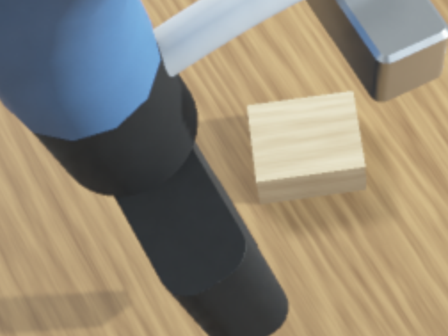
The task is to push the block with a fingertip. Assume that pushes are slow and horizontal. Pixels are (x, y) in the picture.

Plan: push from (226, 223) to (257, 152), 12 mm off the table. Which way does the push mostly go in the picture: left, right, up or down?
up

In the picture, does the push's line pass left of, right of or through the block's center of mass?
Left of it

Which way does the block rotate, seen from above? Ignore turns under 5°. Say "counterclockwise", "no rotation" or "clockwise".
clockwise
